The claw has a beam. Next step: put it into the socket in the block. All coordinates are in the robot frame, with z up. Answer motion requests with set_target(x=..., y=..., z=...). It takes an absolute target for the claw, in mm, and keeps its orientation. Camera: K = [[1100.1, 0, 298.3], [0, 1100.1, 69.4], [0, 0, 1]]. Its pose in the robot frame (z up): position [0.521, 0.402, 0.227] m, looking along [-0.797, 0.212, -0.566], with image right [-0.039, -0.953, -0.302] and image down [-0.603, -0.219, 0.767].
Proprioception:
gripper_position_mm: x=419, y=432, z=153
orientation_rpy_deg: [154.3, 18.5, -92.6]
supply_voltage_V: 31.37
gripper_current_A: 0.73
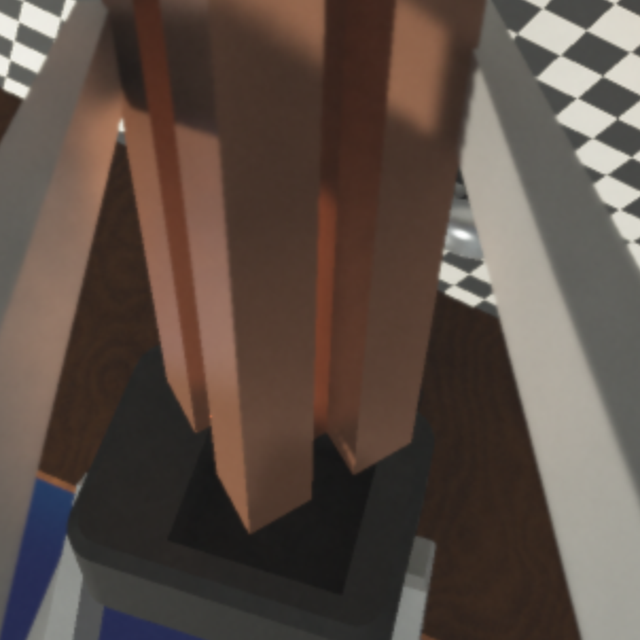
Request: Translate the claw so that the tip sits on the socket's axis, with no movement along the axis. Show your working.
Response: Now at x=419, y=432, z=153
Move by x=1, y=0, z=5
x: 419 + 1 = 420
y: 432 + 0 = 432
z: 153 + 5 = 158
Answer: set_target(x=420, y=432, z=158)
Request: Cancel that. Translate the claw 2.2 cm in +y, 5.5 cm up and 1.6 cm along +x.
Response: set_target(x=435, y=454, z=208)
